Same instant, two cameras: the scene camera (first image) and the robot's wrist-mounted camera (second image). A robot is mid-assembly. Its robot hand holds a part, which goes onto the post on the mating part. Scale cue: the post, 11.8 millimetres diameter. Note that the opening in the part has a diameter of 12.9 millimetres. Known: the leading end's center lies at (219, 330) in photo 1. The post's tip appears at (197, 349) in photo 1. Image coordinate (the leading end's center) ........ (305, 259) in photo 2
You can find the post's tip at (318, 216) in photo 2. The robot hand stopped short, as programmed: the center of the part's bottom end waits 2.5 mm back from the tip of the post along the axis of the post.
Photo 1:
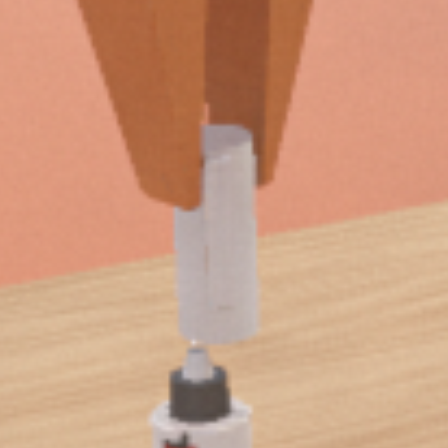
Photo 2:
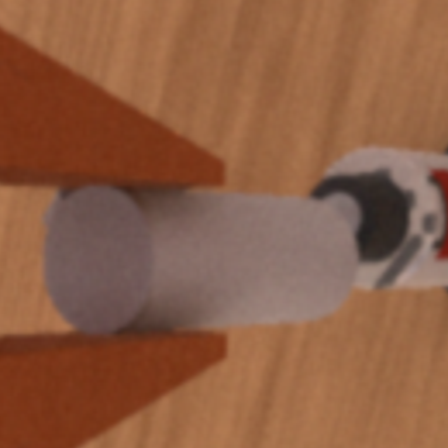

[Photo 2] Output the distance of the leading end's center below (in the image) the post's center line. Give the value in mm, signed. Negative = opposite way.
5.2
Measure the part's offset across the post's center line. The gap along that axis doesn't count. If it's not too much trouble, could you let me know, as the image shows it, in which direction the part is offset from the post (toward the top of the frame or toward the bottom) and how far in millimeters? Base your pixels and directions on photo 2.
Toward the bottom of the frame, 5.2 mm
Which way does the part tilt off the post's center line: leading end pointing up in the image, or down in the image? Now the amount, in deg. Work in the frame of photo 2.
0°
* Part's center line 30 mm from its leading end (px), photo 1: (212, 176)
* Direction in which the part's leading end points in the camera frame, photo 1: [0.03, 0.92, 0.40]
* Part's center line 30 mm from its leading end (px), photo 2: (145, 259)
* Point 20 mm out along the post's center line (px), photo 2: (222, 212)
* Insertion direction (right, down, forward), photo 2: [0.63, 0.02, 0.78]
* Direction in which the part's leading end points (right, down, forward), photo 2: [0.64, 0.03, 0.76]
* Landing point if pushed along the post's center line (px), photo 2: (316, 259)
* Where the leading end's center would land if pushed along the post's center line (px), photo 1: (219, 342)
